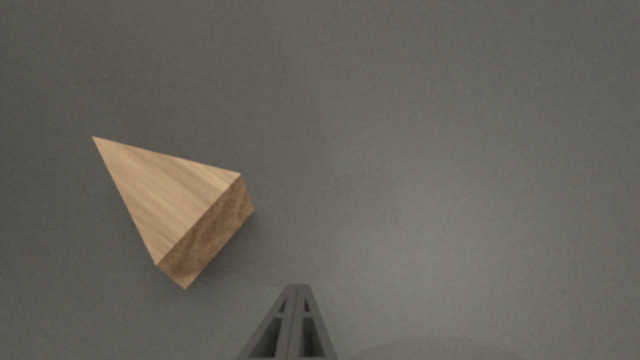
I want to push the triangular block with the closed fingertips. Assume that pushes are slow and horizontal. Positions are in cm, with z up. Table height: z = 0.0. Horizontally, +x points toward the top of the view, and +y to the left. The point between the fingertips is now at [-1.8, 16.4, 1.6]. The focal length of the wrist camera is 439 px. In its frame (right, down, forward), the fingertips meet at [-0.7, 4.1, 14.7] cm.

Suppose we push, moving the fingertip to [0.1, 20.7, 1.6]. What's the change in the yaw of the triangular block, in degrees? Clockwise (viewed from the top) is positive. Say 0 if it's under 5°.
15

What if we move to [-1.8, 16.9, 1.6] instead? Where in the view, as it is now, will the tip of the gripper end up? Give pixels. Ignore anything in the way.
[285, 304]

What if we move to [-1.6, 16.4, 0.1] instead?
[301, 305]

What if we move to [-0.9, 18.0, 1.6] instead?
[253, 275]

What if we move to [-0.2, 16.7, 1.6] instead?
[293, 256]
